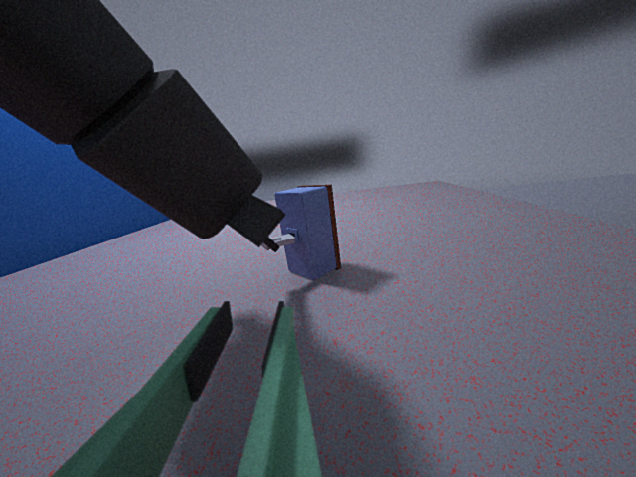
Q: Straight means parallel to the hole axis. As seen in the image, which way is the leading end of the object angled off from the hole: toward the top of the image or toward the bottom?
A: bottom
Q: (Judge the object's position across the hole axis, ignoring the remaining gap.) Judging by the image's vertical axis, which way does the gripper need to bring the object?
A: Up
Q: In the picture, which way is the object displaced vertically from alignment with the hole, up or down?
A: Down
